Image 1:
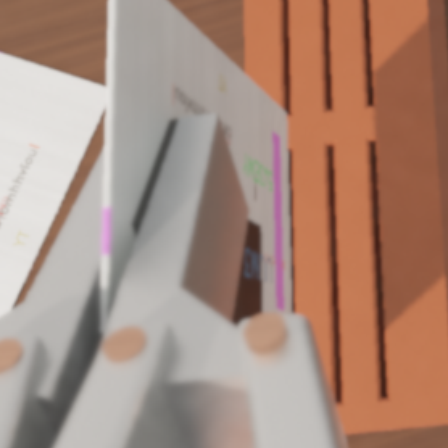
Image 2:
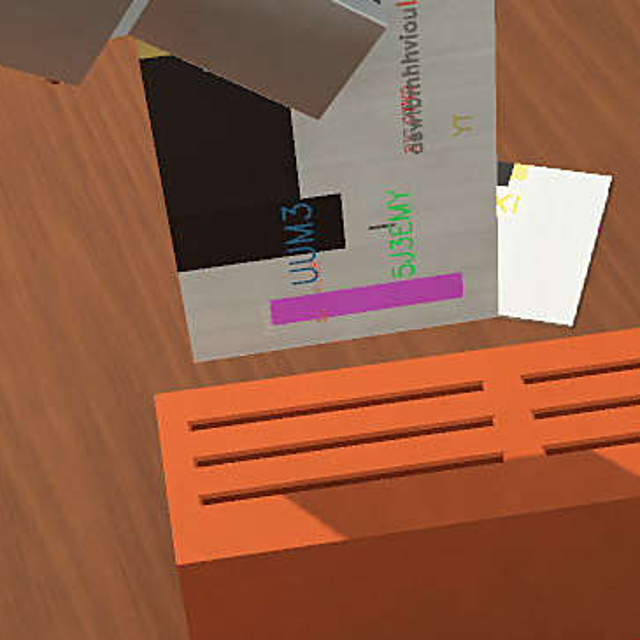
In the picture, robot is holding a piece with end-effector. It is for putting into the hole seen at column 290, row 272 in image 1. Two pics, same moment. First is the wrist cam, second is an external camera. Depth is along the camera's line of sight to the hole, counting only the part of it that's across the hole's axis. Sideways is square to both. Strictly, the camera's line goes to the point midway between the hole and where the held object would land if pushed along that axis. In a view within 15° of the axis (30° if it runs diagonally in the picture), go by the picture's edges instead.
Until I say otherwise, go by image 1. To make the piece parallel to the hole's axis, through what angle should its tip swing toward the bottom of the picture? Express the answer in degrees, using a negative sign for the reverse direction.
1

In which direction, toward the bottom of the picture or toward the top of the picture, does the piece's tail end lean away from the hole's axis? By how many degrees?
1 degree down

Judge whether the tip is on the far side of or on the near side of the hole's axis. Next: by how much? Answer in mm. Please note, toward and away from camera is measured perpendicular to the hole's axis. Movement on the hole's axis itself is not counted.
3.0 mm to the near side
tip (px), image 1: (288, 246)
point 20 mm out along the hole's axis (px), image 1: (265, 259)
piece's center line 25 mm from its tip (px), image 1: (251, 228)
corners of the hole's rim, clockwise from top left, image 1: (284, 151), (291, 151), (296, 402), (289, 403)
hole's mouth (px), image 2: (338, 405)
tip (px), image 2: (347, 338)
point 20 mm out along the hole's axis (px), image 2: (332, 324)
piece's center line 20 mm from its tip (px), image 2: (338, 250)
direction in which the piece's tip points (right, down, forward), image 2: [0.02, 0.63, 0.77]
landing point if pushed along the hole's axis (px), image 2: (353, 422)
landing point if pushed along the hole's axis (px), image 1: (312, 261)

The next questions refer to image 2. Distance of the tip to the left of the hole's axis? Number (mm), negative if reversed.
-2.4
